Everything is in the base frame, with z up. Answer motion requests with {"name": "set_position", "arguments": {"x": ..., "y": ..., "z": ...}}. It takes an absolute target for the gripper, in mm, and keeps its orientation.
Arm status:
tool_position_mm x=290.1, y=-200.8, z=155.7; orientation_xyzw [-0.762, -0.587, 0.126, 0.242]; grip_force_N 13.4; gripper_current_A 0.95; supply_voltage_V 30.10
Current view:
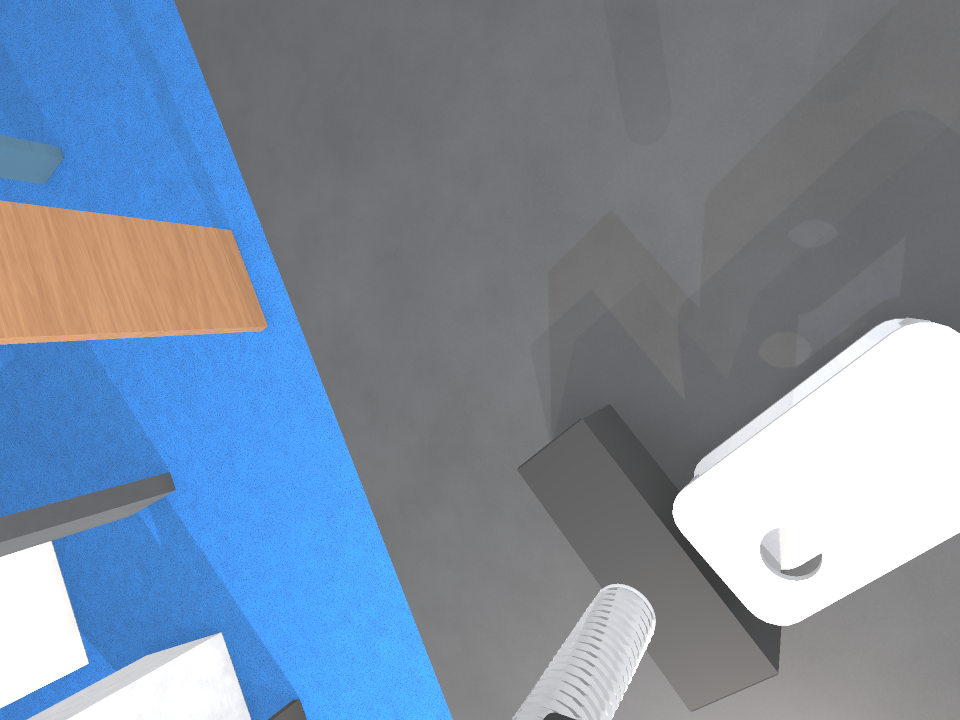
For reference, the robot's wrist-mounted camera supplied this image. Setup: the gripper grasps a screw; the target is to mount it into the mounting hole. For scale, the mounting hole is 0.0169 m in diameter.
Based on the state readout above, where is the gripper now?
x=290.1, y=-200.8, z=155.7
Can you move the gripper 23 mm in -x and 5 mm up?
{"name": "set_position", "arguments": {"x": 267.1, "y": -200.8, "z": 160.7}}
